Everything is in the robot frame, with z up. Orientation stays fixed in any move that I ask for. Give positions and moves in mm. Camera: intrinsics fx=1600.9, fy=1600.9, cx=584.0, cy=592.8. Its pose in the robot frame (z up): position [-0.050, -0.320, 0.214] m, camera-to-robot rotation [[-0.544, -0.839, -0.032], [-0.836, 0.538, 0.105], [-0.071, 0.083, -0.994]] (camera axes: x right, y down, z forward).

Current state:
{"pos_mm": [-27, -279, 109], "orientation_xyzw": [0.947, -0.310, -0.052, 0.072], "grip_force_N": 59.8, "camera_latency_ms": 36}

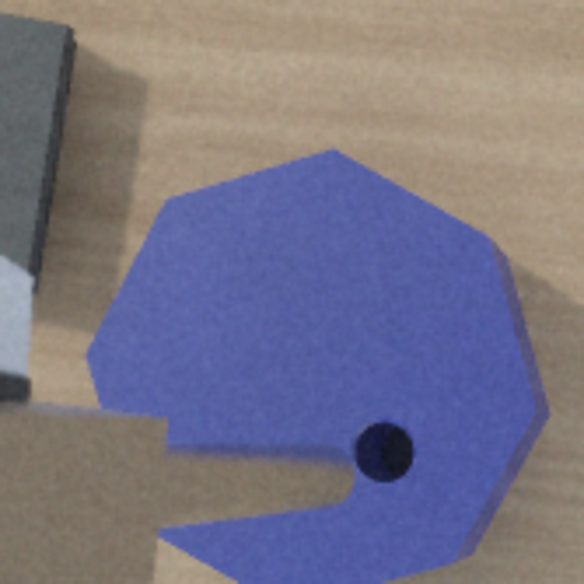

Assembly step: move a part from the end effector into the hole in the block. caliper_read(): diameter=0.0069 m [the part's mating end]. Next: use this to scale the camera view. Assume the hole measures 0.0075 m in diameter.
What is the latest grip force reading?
59.8 N
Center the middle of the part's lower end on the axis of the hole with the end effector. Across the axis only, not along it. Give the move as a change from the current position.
[2, -2, 0]
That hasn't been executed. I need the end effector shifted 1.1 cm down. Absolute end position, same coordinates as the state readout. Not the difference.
[-27, -279, 98]
